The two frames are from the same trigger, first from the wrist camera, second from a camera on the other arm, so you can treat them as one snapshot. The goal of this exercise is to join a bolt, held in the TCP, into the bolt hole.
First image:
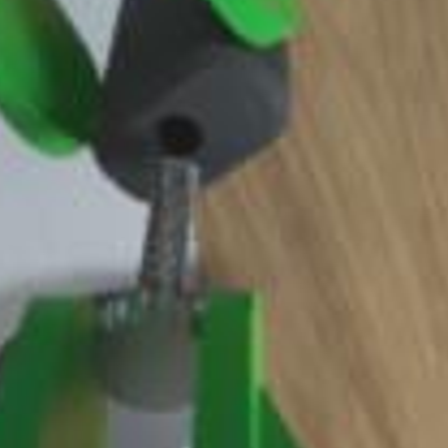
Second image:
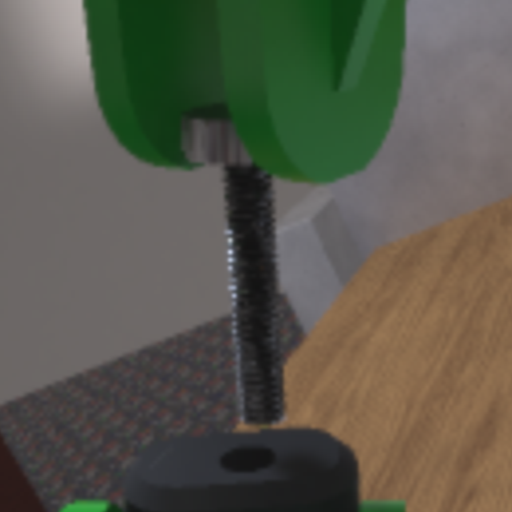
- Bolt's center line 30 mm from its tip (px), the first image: (152, 359)
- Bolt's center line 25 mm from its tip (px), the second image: (248, 175)
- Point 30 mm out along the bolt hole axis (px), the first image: (162, 311)
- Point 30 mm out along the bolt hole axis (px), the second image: (221, 165)
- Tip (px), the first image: (176, 175)
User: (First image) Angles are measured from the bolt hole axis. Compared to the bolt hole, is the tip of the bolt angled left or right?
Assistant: Right.
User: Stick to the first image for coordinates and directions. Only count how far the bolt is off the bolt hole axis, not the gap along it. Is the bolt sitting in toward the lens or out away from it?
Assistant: out
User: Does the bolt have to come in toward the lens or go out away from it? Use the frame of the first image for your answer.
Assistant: in
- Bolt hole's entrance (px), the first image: (177, 137)
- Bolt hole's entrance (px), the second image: (247, 458)
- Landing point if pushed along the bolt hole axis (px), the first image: (177, 157)
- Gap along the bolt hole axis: 3.5 mm
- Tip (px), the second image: (262, 417)
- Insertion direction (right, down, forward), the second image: [0.04, 0.95, 0.32]
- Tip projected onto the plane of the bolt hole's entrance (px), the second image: (265, 448)
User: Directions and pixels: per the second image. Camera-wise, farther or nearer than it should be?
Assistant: Farther
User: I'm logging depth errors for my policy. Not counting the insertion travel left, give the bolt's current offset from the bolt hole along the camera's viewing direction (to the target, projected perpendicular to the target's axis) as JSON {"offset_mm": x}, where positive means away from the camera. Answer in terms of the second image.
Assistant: {"offset_mm": 2.1}
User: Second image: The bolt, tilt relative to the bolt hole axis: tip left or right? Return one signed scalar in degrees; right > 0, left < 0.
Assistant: -1
